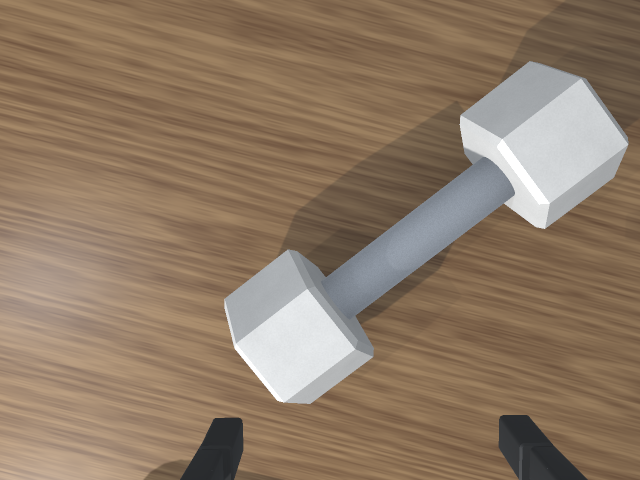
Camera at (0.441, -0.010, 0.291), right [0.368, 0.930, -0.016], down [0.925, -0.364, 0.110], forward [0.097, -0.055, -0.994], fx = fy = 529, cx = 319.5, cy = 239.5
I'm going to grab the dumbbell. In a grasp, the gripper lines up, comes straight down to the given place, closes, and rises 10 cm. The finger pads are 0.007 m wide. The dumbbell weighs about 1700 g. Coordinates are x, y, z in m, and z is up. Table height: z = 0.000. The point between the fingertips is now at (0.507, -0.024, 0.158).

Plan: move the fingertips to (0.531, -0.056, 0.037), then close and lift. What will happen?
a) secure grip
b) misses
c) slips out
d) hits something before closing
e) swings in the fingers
c

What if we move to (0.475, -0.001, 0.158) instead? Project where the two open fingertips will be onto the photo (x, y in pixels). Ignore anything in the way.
(277, 295) and (540, 291)

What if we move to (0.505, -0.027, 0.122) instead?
(250, 381) and (453, 379)
